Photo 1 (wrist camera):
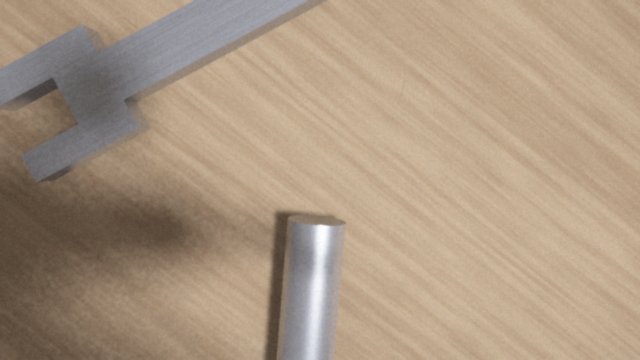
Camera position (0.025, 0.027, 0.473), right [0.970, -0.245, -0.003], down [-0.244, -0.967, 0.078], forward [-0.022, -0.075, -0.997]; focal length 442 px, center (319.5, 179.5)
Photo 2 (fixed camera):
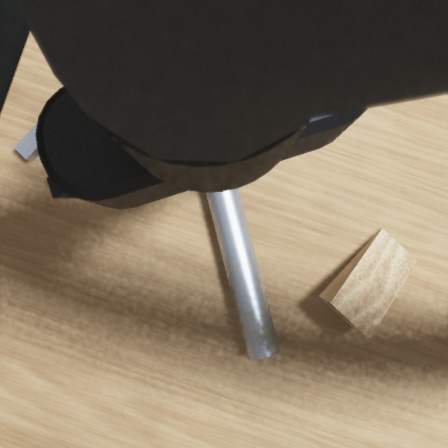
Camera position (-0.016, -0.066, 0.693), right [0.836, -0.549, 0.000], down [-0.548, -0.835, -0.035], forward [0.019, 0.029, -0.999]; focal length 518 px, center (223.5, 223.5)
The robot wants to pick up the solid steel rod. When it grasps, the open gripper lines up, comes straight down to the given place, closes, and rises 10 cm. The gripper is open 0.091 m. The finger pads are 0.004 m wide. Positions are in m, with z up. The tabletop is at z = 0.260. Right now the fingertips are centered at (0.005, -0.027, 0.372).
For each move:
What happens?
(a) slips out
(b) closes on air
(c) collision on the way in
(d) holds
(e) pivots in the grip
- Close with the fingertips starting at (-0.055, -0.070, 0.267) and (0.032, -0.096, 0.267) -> d
